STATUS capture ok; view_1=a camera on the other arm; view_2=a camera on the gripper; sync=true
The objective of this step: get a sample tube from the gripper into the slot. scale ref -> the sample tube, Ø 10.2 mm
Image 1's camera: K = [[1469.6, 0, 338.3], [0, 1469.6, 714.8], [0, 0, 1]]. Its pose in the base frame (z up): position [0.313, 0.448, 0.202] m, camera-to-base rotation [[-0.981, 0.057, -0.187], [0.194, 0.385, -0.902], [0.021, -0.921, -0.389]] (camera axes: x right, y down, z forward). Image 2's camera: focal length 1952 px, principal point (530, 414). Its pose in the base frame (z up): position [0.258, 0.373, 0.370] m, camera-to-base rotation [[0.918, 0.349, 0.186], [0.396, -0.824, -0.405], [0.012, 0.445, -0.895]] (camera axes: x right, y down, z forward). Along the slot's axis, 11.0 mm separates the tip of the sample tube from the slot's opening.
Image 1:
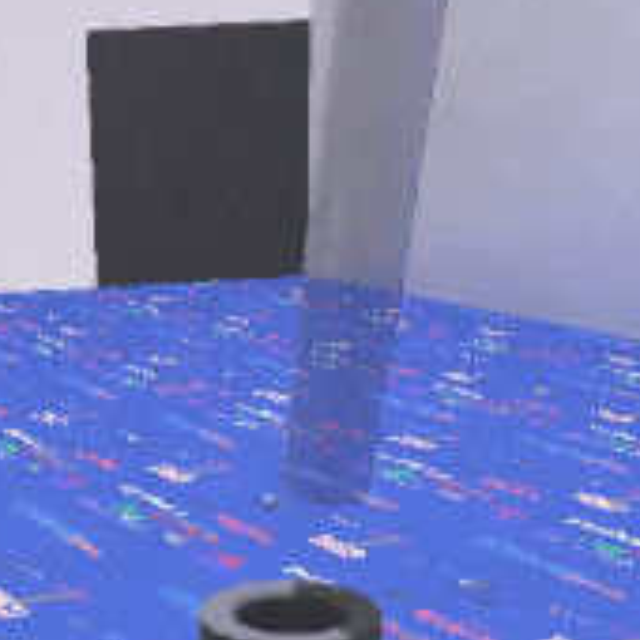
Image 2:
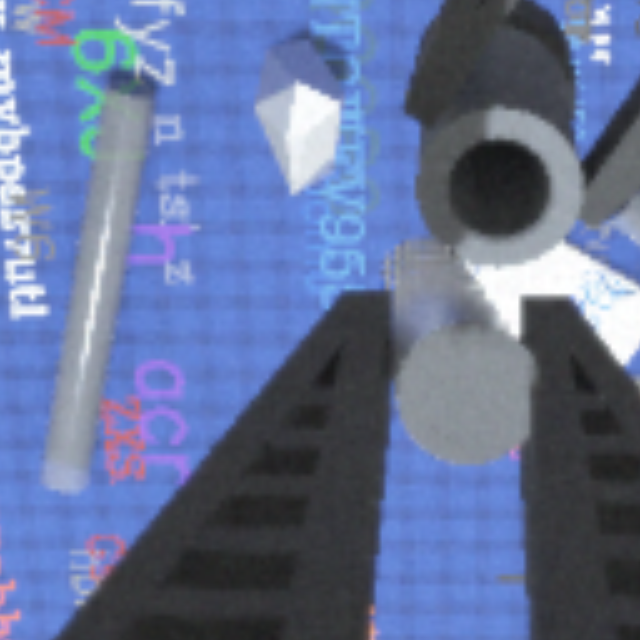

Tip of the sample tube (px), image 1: (324, 485)
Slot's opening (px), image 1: (291, 611)
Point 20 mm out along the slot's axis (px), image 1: (293, 428)
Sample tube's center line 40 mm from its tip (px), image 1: (374, 120)
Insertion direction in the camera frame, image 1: [-0.03, 0.91, 0.42]
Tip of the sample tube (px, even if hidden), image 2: (423, 280)
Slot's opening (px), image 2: (499, 190)
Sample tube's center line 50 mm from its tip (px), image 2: (443, 330)
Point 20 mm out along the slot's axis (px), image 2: (501, 247)
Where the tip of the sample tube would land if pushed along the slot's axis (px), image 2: (425, 247)
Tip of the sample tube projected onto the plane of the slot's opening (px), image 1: (322, 578)

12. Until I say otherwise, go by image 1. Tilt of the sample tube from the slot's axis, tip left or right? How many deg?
Left, 5°

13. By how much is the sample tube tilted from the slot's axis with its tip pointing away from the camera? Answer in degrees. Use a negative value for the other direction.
15

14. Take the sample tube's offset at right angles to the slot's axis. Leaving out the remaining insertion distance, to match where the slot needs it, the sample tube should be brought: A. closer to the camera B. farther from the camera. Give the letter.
A
